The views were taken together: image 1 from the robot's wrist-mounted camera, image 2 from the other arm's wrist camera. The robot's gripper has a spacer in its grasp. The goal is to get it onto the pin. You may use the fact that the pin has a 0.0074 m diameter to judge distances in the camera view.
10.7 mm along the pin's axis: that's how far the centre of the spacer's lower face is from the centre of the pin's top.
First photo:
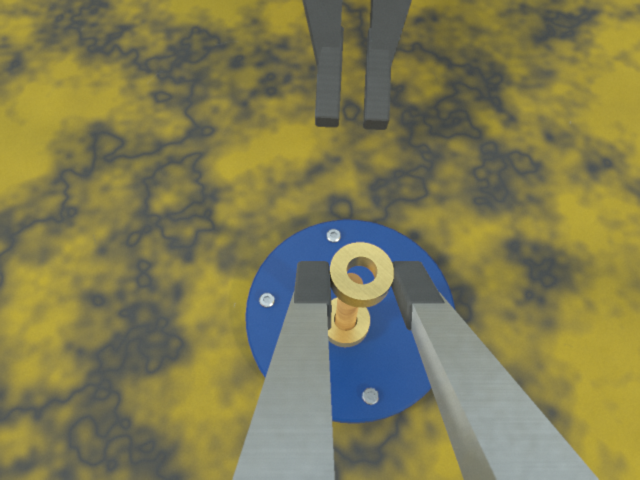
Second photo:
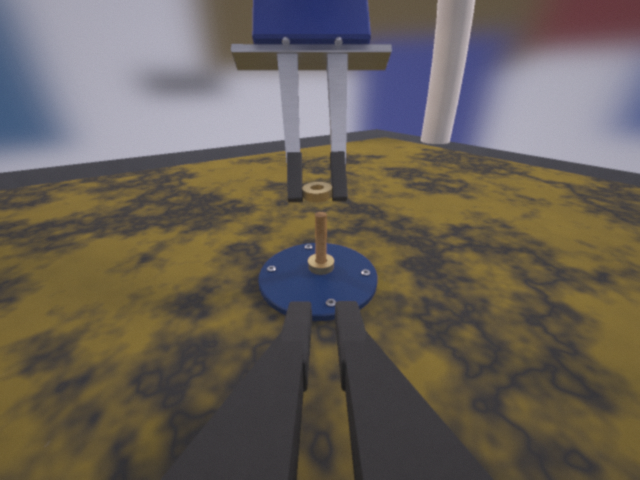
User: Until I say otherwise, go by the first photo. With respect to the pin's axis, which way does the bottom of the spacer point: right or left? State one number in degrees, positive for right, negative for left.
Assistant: -2

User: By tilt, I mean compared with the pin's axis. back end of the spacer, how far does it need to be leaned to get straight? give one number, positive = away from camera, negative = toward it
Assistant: -4°

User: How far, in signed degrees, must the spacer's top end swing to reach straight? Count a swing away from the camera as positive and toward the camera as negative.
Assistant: -4°

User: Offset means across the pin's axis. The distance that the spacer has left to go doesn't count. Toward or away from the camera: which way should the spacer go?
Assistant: Away from the camera

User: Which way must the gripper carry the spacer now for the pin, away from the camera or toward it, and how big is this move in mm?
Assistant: Away from the camera, 2.4 mm.
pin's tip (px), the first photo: (350, 284)
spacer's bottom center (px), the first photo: (359, 279)
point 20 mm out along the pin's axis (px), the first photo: (355, 256)
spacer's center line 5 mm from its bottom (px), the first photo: (361, 271)
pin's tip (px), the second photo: (320, 214)
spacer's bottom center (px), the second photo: (317, 196)
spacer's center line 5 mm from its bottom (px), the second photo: (317, 188)
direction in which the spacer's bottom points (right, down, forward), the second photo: [0.04, 0.84, 0.55]
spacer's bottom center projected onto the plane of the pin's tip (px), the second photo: (317, 212)
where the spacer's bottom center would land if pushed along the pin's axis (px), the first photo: (357, 292)

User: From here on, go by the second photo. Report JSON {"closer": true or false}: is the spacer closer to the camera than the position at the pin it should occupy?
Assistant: {"closer": false}

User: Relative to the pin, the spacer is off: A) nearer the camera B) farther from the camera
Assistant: B

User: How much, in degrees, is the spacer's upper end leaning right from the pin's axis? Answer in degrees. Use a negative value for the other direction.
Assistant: -2
